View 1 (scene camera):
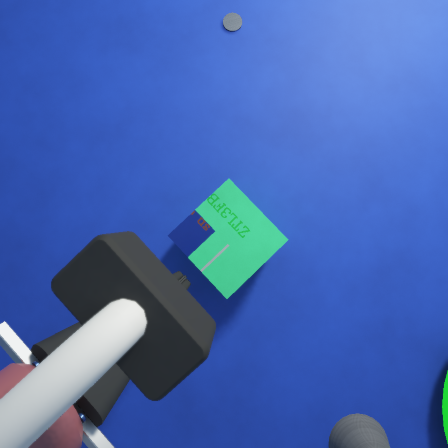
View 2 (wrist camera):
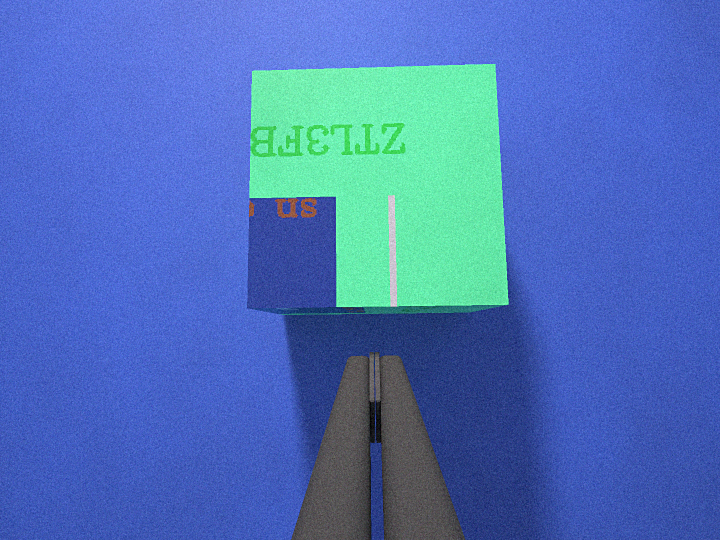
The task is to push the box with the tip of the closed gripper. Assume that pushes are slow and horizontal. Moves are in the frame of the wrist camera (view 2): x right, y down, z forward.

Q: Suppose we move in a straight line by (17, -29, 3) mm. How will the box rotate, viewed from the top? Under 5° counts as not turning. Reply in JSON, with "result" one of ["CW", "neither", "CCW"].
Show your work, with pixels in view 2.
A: The push goes from (374, 372) to (431, 273).
In view 2, it goes mostly up.
The center of mass is at (374, 206). Projected to the push's height, it's at (374, 196).
The push's line passes right of the center of mass.
Pushing up, right of the center of mass, turns it counterclockwise.
Answer: {"result": "CCW"}

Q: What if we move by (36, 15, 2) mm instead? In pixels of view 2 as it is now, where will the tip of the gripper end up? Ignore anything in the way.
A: (494, 420)

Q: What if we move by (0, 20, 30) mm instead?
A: (371, 408)

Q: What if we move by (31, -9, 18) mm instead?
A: (466, 334)
